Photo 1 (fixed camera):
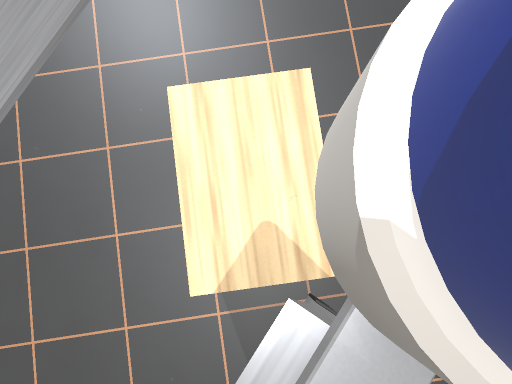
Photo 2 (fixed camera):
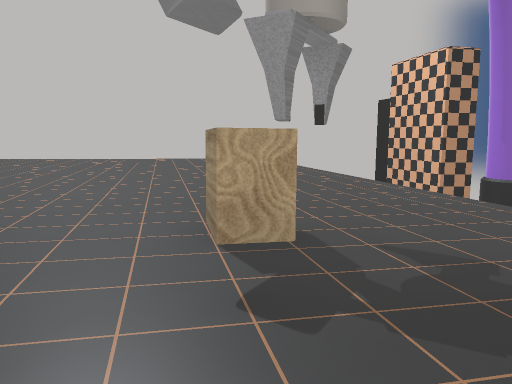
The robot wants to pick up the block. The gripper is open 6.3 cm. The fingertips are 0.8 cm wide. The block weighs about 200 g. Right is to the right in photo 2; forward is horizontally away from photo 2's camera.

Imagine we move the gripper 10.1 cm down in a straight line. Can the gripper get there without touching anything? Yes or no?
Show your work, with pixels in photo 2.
Path of the gripper's tip: (303, 123) to (300, 259)
Height above the table: 8.2 cm to -1.9 cm
After 4.6 cm, a finger hits the block at (269, 128).
Answer: No
